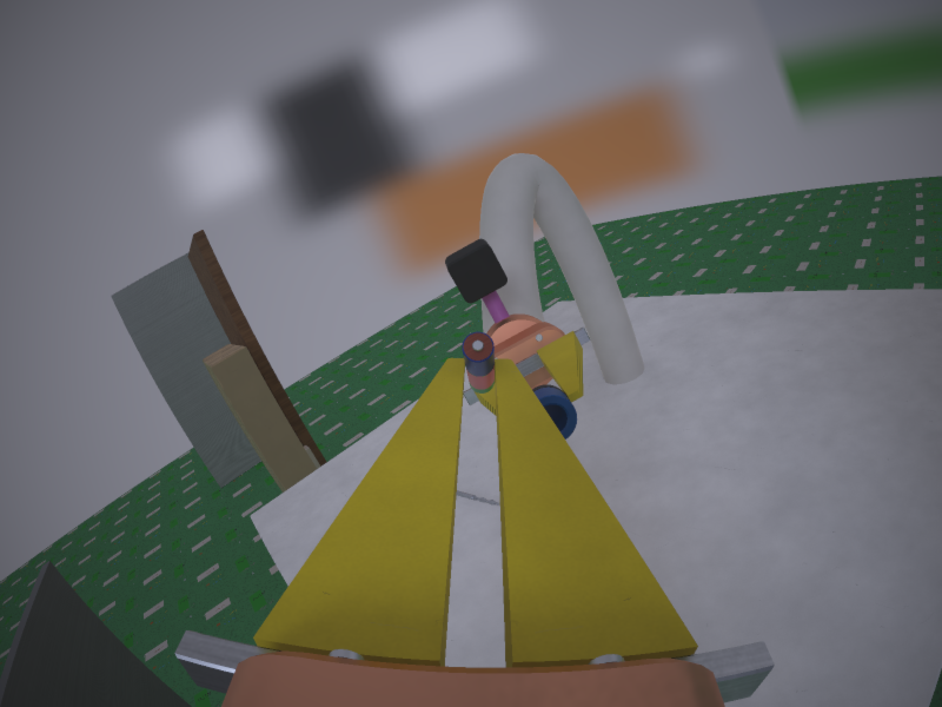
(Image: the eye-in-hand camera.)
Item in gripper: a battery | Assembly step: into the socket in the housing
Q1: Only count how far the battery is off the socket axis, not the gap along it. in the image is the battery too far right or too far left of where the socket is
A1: too far left
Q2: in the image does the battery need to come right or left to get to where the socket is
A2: right
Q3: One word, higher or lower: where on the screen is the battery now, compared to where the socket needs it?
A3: higher
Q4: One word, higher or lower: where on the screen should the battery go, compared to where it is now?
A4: lower
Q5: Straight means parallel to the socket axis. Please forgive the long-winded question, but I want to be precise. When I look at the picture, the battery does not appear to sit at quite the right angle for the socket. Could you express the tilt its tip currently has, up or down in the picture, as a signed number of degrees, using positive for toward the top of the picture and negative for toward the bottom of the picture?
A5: -25°
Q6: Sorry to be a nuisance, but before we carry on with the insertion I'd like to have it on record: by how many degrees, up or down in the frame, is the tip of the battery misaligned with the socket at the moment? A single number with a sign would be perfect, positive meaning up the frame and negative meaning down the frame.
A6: -25°
